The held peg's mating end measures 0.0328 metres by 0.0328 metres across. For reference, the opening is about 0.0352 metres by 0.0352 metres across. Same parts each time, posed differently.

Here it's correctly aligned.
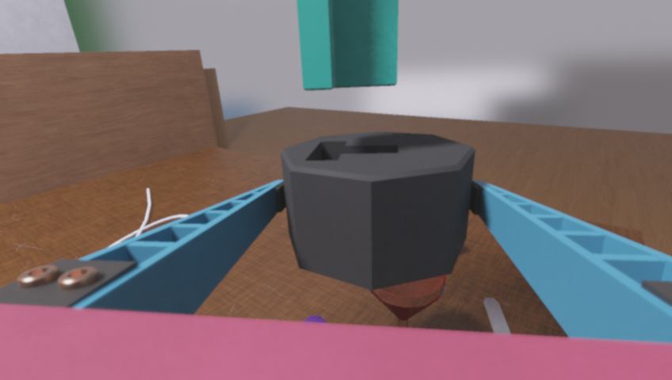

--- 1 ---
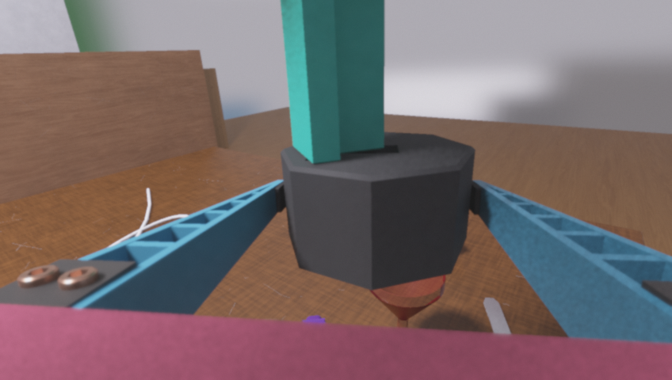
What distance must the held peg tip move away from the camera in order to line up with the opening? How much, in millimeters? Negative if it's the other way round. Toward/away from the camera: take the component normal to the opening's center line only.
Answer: 2.1

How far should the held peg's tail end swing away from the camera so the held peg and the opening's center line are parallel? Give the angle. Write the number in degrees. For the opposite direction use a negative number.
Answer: 0

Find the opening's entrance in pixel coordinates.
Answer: [355, 149]

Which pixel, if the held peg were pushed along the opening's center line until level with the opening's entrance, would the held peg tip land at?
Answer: [341, 151]

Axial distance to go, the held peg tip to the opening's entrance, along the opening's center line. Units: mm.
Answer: 0.1 mm

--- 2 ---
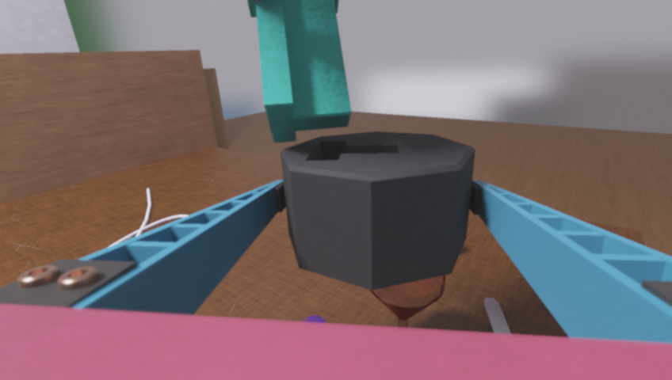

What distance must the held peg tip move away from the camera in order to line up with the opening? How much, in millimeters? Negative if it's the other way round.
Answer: -0.9

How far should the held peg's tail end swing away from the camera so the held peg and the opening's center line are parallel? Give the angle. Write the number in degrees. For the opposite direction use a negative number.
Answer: -35

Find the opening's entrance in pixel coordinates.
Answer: [355, 149]

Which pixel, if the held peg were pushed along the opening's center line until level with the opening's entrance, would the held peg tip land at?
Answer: [312, 150]

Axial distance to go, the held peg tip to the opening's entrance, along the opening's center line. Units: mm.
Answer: 11.1 mm

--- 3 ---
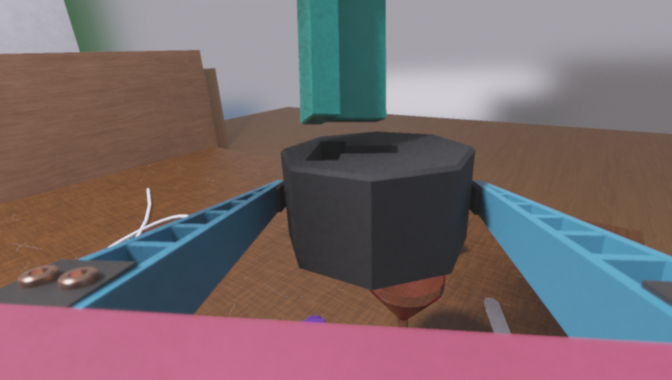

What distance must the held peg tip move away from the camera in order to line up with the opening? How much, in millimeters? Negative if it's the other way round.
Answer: -6.5

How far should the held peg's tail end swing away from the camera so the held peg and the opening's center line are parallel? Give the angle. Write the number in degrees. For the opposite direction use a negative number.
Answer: -14

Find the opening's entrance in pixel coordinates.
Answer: [355, 149]

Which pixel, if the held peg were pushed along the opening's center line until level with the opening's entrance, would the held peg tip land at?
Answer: [345, 146]

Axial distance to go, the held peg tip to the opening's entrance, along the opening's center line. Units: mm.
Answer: 11.0 mm

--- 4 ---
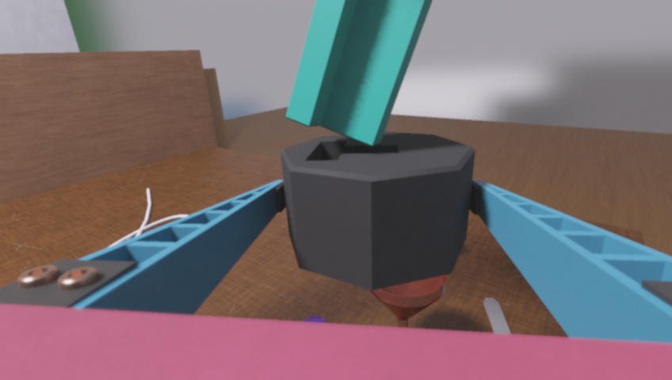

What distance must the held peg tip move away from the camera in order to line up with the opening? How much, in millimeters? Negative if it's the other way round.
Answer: -0.5

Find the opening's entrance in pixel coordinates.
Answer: [355, 149]

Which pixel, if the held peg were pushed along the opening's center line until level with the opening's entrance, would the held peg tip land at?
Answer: [340, 149]

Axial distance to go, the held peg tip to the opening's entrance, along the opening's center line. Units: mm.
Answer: 7.7 mm

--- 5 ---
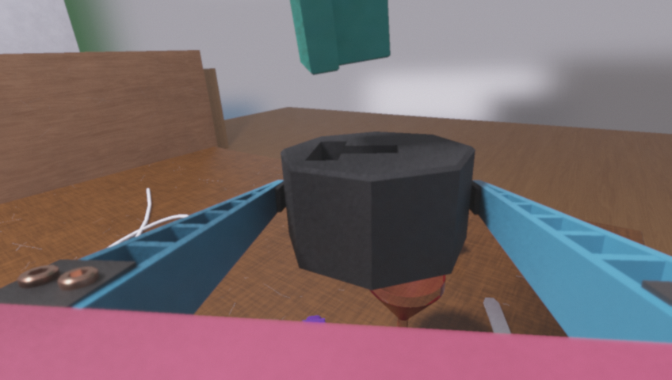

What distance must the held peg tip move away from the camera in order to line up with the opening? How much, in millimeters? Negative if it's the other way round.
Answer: -5.6

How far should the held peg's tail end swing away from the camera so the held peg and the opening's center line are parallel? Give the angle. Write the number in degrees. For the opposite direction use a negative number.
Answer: 10

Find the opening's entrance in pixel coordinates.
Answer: [355, 149]

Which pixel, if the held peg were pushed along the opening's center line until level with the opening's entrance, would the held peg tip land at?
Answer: [348, 146]

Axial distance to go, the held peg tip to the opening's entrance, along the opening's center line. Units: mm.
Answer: 34.0 mm

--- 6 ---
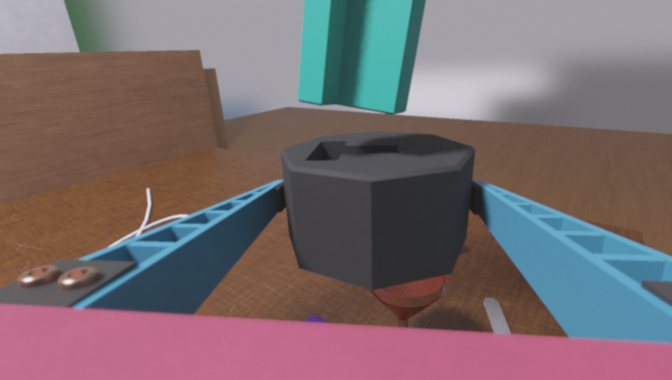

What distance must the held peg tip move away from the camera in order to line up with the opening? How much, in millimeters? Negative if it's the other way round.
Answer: 7.0

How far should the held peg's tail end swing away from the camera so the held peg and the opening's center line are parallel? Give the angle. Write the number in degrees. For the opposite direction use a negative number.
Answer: 0

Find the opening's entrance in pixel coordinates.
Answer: [355, 149]

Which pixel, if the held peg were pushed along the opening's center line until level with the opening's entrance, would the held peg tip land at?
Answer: [359, 153]

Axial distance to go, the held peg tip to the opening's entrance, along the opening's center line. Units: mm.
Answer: 17.9 mm

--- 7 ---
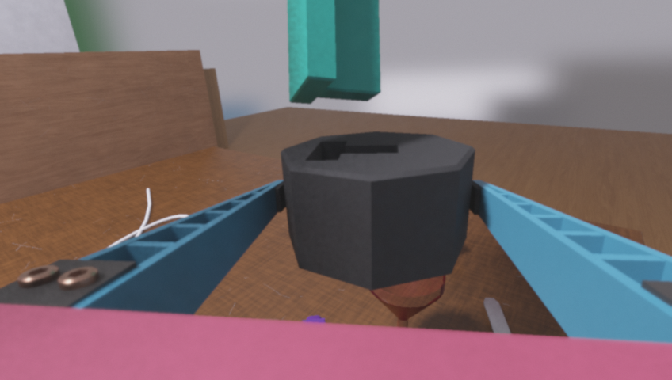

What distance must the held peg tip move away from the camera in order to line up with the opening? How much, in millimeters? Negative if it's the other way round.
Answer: -3.4

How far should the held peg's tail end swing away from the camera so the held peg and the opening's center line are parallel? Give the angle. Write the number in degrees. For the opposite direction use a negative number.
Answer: -20

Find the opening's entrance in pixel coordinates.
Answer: [355, 149]

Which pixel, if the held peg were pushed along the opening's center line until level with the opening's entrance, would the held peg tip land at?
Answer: [339, 148]

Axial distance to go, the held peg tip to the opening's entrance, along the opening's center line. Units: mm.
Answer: 21.8 mm
